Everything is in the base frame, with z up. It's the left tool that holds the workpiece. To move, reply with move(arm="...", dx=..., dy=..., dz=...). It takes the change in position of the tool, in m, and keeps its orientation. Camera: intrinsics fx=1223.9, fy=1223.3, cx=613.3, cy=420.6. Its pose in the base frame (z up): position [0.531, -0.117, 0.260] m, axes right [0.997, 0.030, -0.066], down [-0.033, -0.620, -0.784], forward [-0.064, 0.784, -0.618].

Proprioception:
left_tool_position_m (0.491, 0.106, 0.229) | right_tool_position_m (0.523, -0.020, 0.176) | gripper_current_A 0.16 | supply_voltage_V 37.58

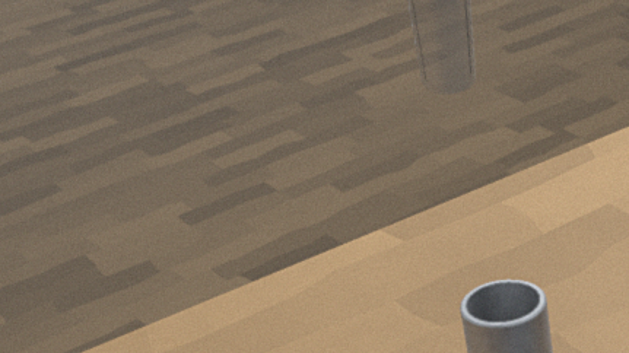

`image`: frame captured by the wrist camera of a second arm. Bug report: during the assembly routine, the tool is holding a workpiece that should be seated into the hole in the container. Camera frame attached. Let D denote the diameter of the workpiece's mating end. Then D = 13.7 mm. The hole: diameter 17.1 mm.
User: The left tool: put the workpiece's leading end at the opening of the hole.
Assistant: move(arm="left", dx=0.004, dy=0.001, dz=-0.054)
